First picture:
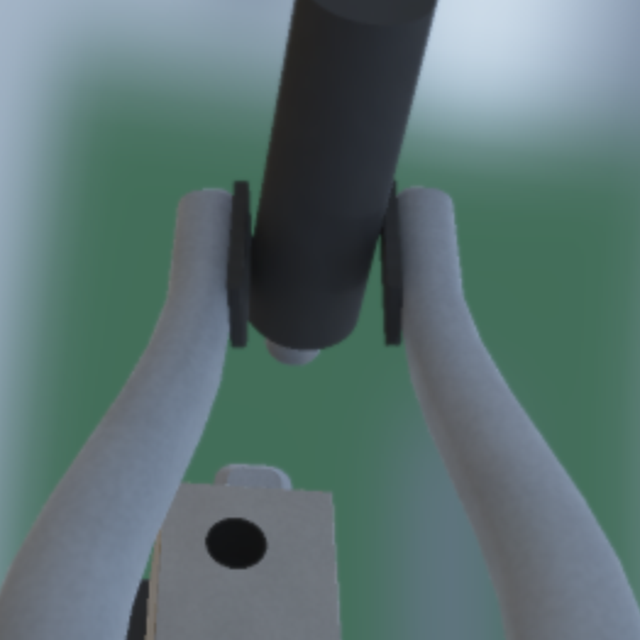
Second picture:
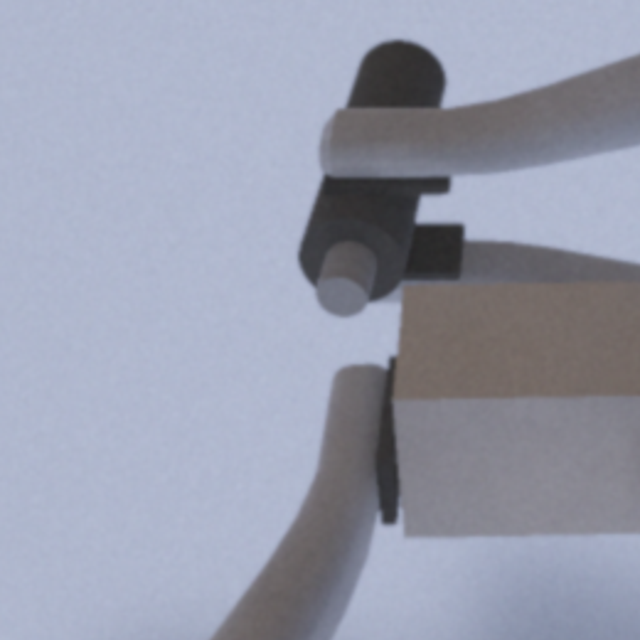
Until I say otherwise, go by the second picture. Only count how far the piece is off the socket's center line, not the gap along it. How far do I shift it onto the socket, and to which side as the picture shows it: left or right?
18.7 mm to the right
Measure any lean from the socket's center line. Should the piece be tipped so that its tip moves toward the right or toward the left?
Its tip should move toward the right.
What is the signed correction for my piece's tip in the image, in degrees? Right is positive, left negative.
5°
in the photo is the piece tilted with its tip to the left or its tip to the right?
left
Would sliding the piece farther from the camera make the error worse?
Yes
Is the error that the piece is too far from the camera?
Yes
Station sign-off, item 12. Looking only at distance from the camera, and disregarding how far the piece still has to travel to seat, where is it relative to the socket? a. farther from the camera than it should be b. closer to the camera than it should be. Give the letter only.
a
